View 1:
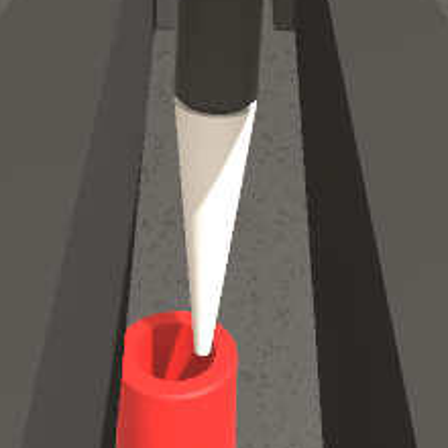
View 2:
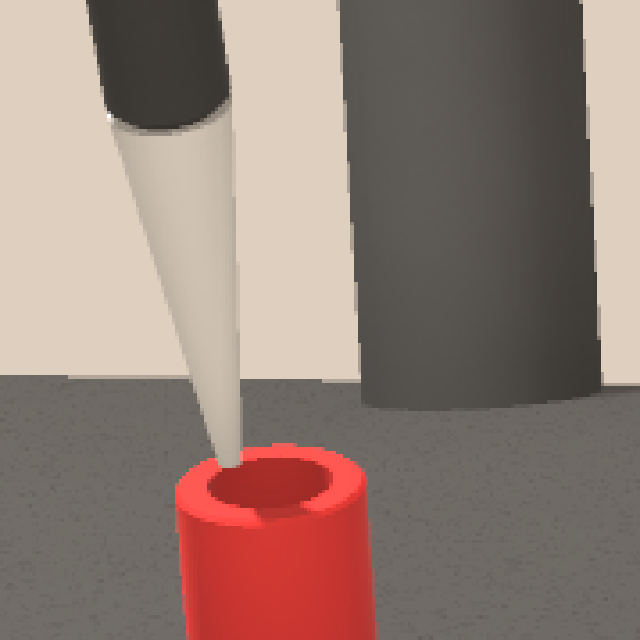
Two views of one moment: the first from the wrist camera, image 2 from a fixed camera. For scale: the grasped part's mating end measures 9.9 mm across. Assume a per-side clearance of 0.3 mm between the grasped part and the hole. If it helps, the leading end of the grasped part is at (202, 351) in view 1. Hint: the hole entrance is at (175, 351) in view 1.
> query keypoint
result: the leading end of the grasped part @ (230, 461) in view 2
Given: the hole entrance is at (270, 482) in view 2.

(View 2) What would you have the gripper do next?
Swing the grasped part's tail end 4° right and 9° away from the camera, pivoting on its tip. Shift the grasped part 3.2 mm right and 2.0 mm towards the camera. Then guide it straight in.
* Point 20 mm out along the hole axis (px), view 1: (174, 224)
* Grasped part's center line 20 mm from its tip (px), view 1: (209, 208)
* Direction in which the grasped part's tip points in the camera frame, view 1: [-0.05, 0.96, 0.27]
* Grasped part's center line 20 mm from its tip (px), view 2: (195, 257)
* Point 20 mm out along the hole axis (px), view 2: (252, 260)
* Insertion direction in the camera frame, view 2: [0.00, 0.92, 0.40]
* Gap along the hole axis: 1.3 mm
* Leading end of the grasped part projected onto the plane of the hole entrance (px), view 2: (231, 475)
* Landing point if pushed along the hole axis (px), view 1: (202, 358)
